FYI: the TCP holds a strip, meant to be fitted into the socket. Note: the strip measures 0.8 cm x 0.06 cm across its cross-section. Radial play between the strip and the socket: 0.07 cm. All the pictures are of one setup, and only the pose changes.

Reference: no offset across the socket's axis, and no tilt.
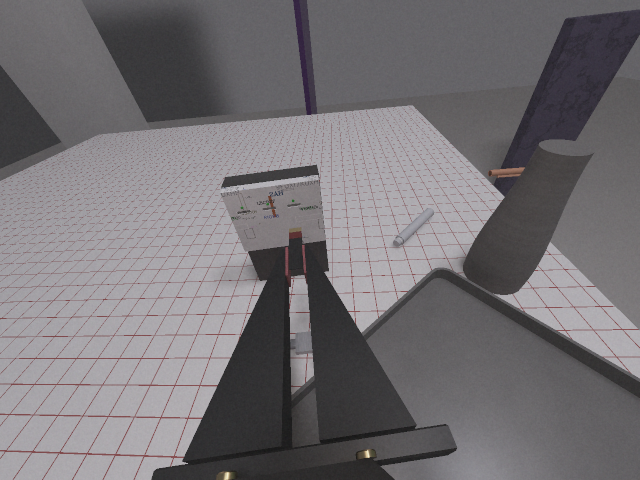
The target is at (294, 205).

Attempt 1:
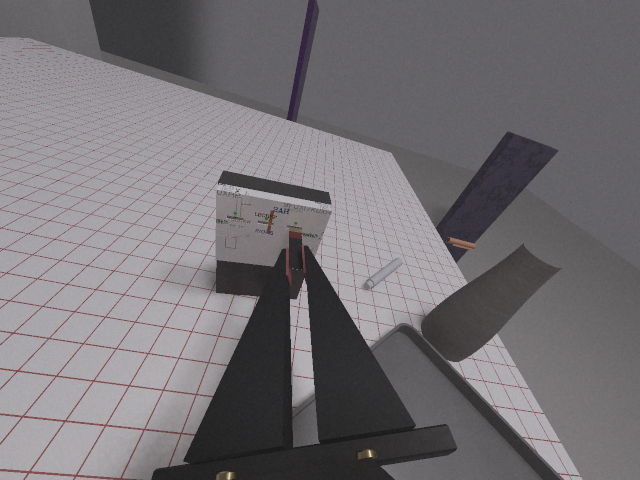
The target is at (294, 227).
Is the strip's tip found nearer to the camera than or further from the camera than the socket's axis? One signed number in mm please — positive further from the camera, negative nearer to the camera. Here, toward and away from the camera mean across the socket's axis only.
0
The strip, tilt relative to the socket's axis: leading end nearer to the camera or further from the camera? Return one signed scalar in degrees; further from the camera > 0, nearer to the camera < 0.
0
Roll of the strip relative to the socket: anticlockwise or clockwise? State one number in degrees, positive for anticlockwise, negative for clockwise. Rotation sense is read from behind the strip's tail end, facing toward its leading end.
0
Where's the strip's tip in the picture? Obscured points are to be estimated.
(295, 228)

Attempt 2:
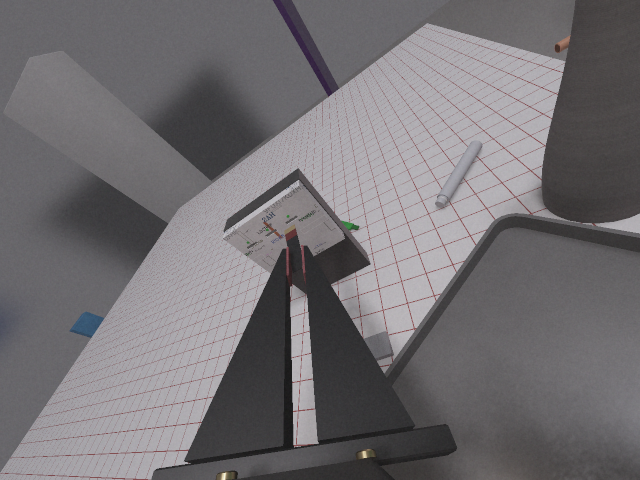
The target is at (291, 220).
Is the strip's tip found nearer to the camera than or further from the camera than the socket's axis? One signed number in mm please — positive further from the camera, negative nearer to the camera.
-2
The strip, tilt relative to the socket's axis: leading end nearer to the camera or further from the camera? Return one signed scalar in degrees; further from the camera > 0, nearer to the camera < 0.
-2
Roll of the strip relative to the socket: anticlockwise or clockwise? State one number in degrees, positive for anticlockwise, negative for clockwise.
-3
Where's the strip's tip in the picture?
(289, 227)

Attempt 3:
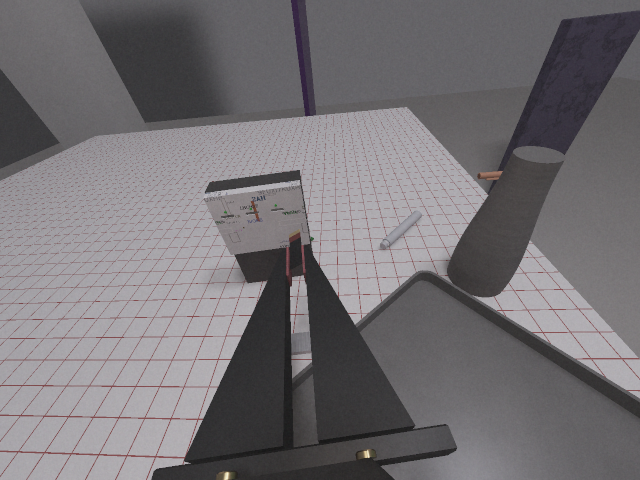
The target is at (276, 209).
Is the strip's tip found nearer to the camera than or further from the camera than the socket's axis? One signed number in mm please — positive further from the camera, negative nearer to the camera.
-3
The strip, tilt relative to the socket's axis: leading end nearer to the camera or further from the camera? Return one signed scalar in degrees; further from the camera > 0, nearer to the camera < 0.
+8
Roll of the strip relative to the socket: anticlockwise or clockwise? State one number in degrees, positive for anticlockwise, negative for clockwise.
+23
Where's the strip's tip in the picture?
(294, 232)

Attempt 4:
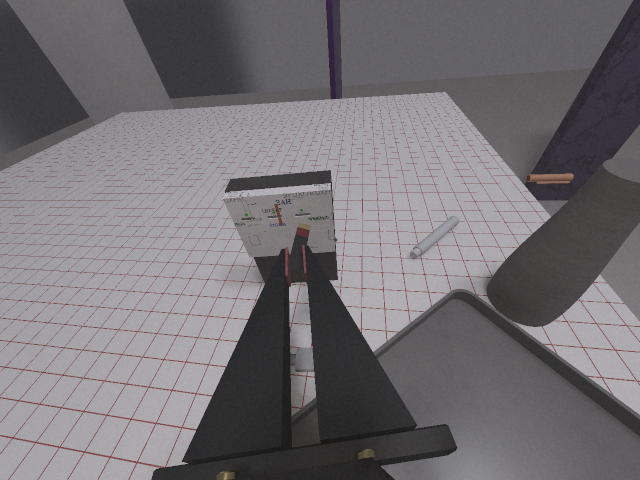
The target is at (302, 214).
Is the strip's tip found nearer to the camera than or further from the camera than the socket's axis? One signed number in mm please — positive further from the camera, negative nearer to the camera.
0
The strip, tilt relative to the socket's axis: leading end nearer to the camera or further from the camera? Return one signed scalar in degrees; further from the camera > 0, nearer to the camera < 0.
-6
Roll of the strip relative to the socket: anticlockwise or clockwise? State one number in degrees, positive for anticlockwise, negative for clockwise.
-19
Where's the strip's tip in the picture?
(304, 224)

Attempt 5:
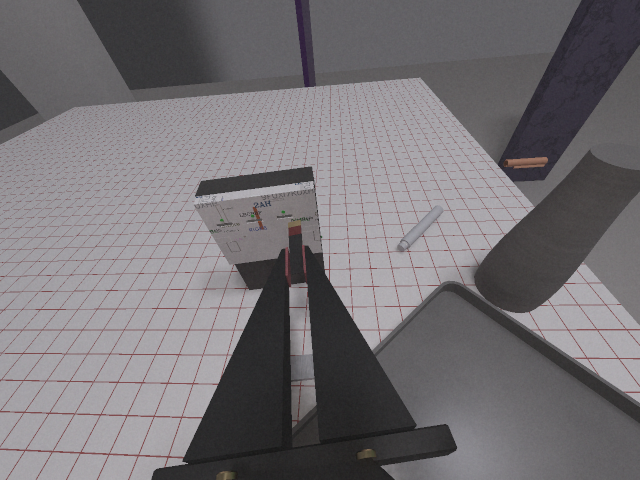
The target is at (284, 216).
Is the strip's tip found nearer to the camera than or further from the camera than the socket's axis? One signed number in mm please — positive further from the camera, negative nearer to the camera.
+4
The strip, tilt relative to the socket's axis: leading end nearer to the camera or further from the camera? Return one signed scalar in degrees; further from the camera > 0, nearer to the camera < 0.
-11
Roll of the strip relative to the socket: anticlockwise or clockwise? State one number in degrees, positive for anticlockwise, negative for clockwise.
+9
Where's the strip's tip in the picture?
(294, 221)
